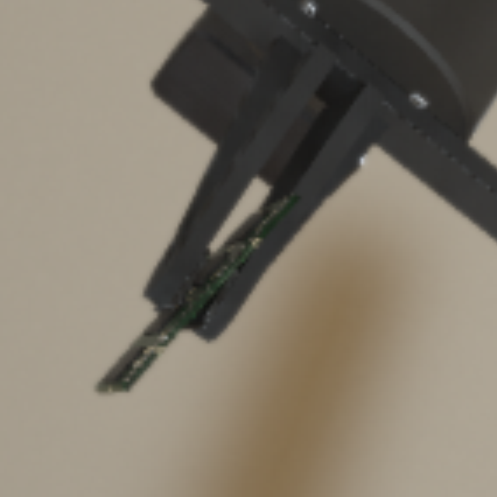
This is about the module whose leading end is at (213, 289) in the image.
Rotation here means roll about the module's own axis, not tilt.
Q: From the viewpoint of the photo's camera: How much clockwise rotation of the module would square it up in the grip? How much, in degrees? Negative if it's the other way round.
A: -10
